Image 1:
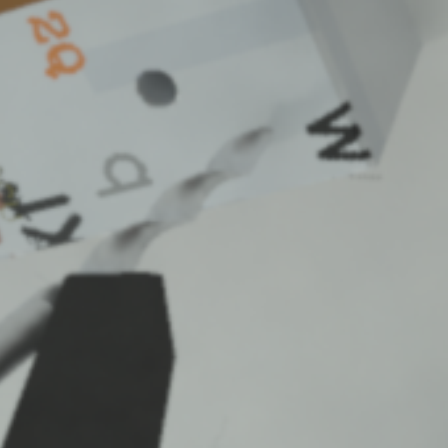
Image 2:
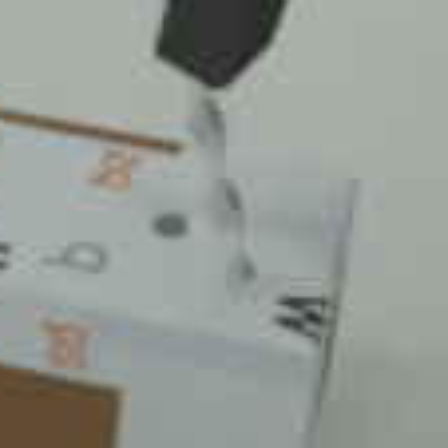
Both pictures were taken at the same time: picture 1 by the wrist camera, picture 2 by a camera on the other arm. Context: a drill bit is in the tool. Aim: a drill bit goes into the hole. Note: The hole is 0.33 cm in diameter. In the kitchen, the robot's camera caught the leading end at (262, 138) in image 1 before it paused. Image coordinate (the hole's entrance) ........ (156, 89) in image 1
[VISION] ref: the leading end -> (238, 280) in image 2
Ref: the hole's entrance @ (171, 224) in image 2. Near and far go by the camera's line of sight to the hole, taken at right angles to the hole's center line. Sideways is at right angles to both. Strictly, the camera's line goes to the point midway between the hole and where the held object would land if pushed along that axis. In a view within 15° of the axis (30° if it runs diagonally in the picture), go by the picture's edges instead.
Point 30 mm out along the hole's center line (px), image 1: (10, 307)
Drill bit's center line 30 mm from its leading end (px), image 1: (13, 341)
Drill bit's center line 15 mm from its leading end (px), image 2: (204, 125)
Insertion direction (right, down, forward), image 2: [-0.01, 0.76, 0.66]
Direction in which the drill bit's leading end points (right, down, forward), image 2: [0.24, 0.84, 0.49]
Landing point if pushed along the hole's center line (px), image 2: (238, 286)
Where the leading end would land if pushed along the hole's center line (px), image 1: (264, 134)
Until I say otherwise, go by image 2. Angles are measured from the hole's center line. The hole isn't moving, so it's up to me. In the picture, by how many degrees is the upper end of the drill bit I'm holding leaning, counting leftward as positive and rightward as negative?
16°
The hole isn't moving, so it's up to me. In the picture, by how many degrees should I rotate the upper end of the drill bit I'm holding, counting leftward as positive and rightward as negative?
-16°
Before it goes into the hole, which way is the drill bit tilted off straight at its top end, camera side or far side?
Far side
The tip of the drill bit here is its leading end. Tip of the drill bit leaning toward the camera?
Yes
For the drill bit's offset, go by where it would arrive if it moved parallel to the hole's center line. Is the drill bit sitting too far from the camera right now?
No
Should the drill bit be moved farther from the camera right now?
Yes
